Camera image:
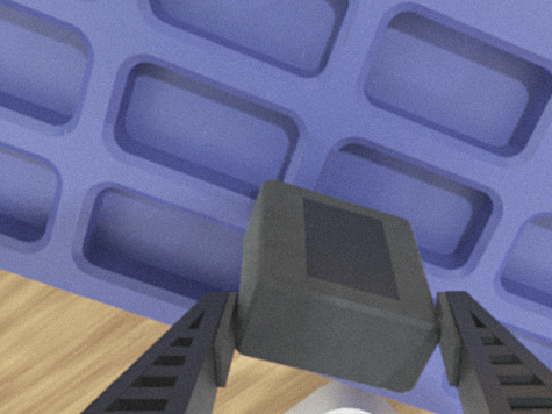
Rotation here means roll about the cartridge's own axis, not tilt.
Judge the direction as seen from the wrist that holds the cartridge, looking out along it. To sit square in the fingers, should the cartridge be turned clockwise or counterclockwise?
Counterclockwise
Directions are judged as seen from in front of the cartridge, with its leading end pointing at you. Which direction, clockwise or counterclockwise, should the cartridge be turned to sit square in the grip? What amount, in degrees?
20° clockwise
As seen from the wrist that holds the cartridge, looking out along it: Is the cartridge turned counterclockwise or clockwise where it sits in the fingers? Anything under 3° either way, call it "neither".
Clockwise
